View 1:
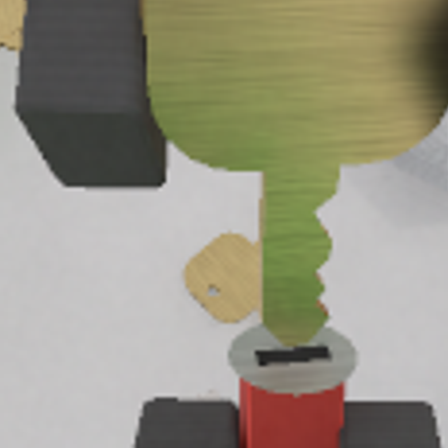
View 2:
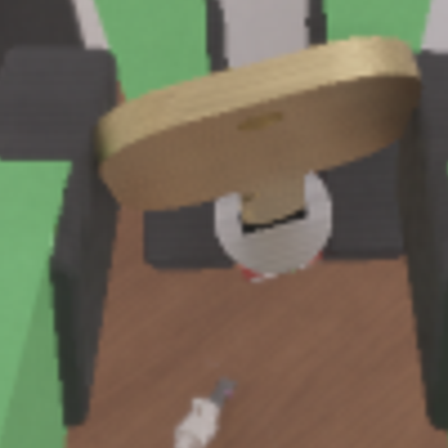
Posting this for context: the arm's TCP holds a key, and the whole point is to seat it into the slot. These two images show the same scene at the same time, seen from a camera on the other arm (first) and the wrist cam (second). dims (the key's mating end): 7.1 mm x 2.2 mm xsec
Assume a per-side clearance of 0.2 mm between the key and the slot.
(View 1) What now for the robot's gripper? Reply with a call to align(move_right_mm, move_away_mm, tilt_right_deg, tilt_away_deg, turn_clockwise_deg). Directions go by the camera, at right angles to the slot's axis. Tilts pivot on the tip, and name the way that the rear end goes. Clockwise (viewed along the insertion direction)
align(0.0, 0.0, 0, 0, 0)
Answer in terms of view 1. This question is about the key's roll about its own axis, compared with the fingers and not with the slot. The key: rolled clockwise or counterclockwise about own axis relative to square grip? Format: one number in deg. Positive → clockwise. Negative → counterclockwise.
-16
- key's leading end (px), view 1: (294, 339)
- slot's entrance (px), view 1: (293, 355)
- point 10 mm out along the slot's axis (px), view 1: (296, 269)
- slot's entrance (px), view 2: (273, 215)
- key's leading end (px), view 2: (272, 211)
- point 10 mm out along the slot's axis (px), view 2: (269, 195)
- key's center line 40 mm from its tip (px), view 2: (257, 109)
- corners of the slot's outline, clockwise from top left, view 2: (237, 213), (302, 195), (309, 217), (243, 235)
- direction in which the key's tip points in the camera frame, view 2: [0.04, 0.31, 0.95]
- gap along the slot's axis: 2.0 mm
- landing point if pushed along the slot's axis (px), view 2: (272, 214)
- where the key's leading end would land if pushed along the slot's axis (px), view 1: (293, 356)
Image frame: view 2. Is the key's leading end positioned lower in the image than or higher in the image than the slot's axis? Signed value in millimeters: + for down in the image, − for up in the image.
0.0
